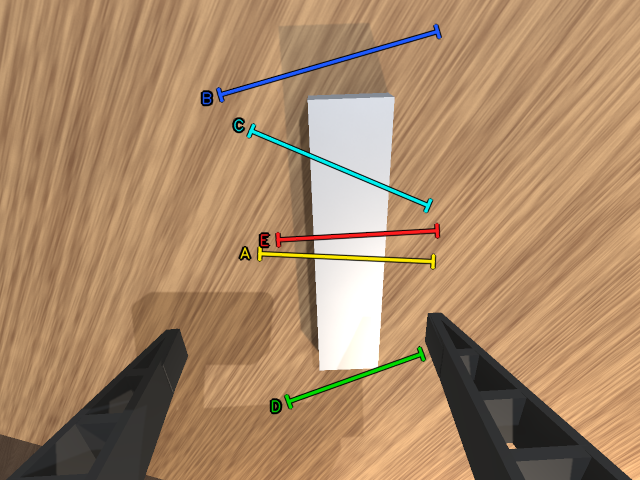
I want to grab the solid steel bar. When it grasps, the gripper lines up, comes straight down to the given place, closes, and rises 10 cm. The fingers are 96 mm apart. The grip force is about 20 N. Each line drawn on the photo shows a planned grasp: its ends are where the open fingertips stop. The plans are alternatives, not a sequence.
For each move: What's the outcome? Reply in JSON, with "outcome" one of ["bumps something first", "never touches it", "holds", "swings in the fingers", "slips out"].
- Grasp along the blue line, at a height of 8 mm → {"outcome": "never touches it"}
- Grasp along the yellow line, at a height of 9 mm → {"outcome": "holds"}
